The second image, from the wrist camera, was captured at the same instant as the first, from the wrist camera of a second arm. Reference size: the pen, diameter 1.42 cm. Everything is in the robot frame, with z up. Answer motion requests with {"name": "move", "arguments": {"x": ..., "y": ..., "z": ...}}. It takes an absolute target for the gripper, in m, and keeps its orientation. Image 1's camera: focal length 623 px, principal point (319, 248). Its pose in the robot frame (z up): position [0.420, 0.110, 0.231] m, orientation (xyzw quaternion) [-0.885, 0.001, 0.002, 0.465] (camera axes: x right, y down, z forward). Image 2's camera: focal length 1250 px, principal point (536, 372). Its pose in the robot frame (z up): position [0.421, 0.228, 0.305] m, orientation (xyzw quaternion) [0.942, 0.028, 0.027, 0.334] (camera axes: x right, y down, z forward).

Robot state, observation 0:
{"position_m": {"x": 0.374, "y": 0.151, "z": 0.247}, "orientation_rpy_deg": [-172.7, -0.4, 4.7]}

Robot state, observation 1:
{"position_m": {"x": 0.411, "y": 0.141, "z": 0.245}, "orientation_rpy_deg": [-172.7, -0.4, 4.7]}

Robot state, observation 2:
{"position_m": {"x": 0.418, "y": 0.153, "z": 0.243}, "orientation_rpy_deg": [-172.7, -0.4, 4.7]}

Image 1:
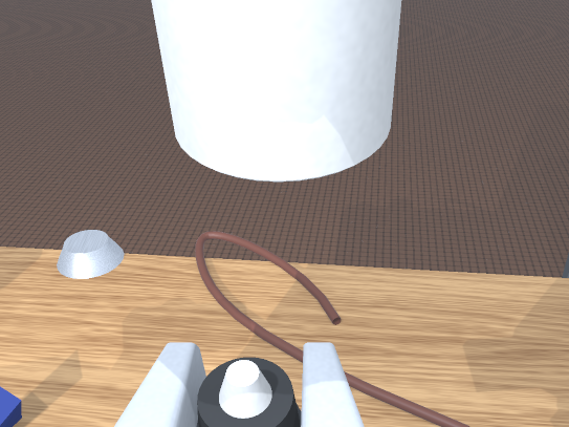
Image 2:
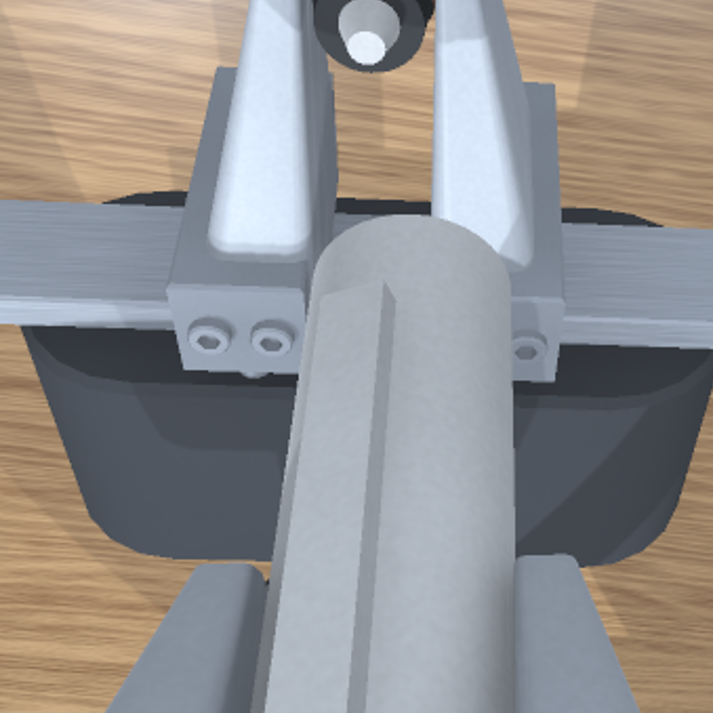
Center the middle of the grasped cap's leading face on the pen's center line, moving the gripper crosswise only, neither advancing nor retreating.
{"name": "move", "arguments": {"x": 0.411, "y": 0.155, "z": 0.243}}
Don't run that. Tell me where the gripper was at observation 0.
{"x": 0.374, "y": 0.151, "z": 0.247}
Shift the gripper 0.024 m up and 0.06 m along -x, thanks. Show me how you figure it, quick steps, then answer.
Now at {"x": 0.418, "y": 0.153, "z": 0.243}
Move by {"x": -0.060, "y": 0.000, "z": 0.024}
x: 0.418 - 0.060 = 0.358
y: 0.153 + 0.000 = 0.153
z: 0.243 + 0.024 = 0.267
Answer: {"name": "move", "arguments": {"x": 0.358, "y": 0.153, "z": 0.267}}
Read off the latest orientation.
[-172.7, -0.4, 4.7]
